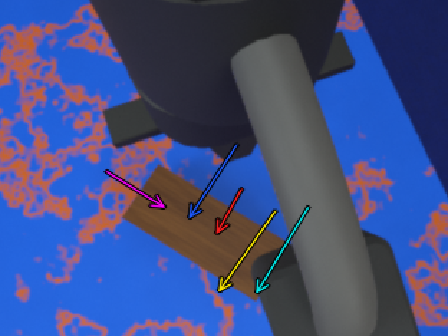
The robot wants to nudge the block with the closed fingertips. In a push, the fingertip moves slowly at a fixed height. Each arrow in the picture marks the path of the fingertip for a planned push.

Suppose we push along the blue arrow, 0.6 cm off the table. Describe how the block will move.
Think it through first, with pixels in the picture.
The push goes from [236, 145] to [189, 216].
In the picture, it goes mostly down.
The center of mass is at [207, 233].
The push's line passes left of the center of mass.
Pushing down, left of the center of mass, turns it counterclockwise.
Answer: It slides, and turns counterclockwise by about 25° (seen from above).
